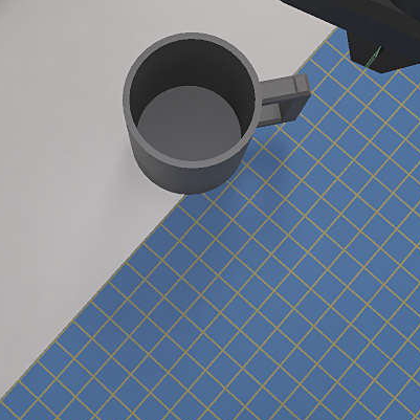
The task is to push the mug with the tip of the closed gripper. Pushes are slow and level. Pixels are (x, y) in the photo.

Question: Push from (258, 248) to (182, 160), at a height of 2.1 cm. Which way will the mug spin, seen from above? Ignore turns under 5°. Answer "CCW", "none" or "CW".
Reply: CW
